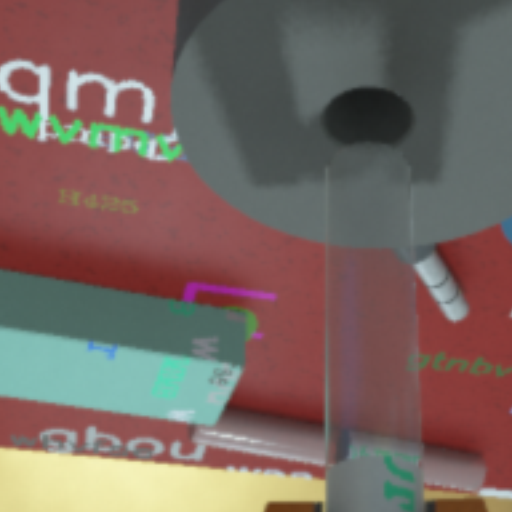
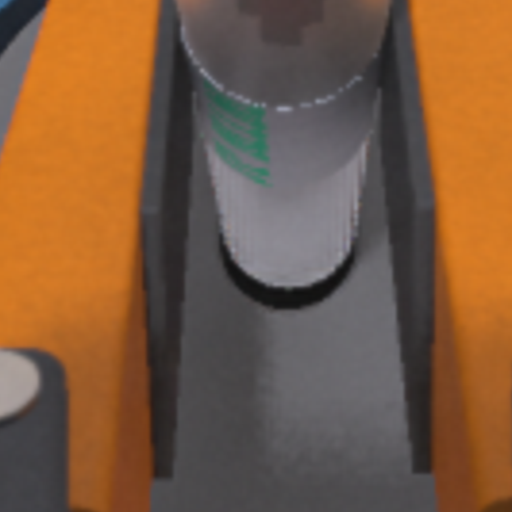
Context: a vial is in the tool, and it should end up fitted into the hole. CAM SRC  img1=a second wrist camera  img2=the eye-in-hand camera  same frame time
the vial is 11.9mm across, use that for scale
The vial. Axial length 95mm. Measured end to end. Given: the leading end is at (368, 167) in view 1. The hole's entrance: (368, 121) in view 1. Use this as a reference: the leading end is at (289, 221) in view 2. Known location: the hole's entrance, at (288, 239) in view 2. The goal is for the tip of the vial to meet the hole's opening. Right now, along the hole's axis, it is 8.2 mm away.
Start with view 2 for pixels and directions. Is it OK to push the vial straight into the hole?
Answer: Yes. It's lined up and straight, so push it straight in.
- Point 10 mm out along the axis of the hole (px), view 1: (369, 177)
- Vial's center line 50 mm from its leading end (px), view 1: (374, 495)
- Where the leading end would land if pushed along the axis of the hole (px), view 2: (289, 236)
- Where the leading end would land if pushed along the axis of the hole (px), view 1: (367, 122)
